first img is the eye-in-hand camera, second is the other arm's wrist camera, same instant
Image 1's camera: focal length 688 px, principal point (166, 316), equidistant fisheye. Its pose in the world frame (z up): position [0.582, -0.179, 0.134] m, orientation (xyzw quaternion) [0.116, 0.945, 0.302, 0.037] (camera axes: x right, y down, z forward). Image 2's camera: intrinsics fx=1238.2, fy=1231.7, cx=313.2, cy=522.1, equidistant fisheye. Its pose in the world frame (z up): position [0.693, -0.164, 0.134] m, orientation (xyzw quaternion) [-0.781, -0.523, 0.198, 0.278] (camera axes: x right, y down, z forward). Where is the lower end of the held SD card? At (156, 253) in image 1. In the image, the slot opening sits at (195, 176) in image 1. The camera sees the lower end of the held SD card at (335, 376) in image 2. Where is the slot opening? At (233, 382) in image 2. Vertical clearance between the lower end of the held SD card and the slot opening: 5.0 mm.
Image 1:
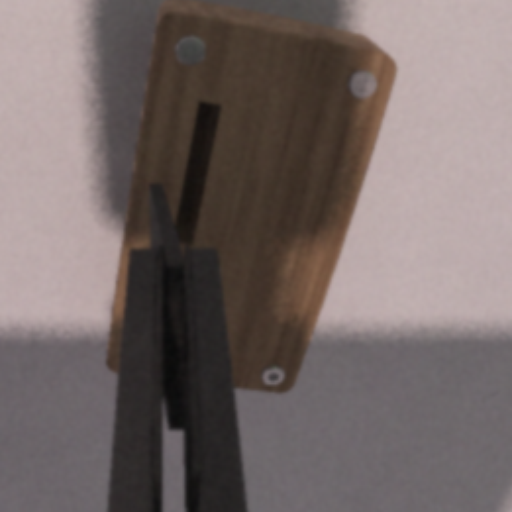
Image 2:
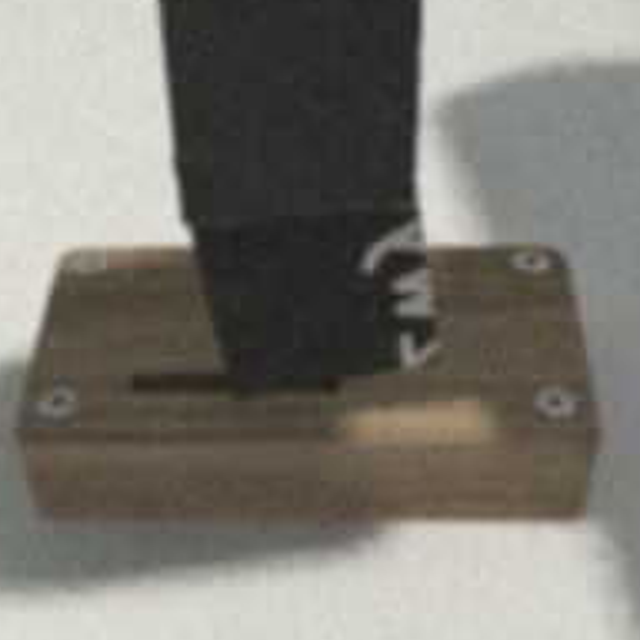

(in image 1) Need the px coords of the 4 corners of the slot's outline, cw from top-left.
(198, 101), (222, 105), (192, 245), (171, 242)
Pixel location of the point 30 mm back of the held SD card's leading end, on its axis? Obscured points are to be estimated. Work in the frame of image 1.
(174, 346)
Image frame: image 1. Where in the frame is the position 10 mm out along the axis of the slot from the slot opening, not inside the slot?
(198, 203)
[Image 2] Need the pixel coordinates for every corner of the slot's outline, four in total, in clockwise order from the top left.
(131, 372), (339, 371), (339, 392), (127, 393)
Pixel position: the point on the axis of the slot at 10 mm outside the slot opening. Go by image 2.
(227, 319)
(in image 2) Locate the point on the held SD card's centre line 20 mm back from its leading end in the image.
(307, 232)
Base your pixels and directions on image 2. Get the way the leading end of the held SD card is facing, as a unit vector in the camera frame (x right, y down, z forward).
[0.16, 0.69, 0.71]
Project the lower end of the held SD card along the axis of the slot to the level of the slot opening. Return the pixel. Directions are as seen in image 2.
(335, 407)
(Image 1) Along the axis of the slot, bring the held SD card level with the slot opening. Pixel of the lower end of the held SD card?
(156, 238)
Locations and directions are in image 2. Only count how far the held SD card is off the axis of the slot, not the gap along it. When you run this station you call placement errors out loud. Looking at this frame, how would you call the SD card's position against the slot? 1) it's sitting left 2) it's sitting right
2
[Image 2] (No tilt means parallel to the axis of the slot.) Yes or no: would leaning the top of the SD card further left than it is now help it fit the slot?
no
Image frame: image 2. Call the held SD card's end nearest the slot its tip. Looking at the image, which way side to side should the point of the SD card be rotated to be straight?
Left
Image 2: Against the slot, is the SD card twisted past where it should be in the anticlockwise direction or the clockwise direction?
anticlockwise
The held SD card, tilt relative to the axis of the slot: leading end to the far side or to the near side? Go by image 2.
near side
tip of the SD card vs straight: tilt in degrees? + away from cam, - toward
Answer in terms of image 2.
-5°
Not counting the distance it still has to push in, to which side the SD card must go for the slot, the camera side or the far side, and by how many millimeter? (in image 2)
To the far side, 5.3 mm.
